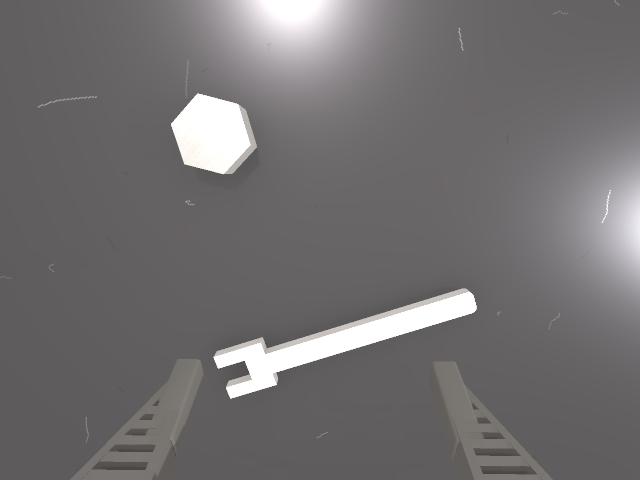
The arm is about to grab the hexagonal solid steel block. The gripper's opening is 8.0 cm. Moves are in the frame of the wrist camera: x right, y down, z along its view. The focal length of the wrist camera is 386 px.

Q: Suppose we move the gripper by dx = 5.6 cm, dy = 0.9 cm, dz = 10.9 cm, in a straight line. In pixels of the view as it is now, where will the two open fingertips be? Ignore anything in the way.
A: (343, 325) and (469, 326)

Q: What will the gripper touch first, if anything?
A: The wrench
